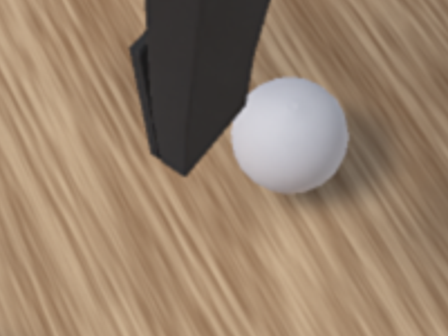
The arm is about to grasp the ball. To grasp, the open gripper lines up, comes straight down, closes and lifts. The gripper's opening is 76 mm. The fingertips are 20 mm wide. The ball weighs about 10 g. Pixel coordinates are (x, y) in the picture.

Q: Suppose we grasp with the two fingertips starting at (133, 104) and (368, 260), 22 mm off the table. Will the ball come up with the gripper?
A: No.
